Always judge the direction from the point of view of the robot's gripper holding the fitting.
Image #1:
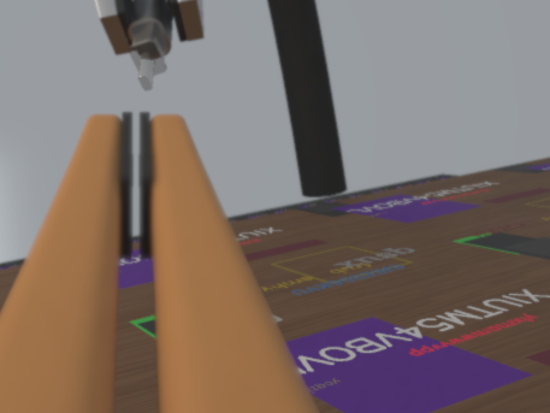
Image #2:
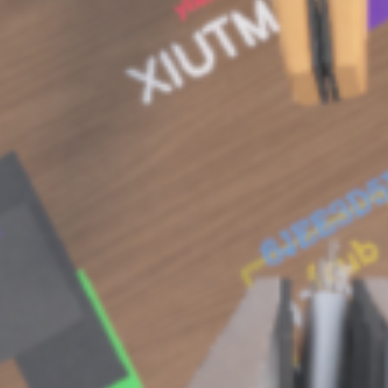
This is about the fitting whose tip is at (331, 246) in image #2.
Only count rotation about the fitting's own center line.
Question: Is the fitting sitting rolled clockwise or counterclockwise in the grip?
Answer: Clockwise
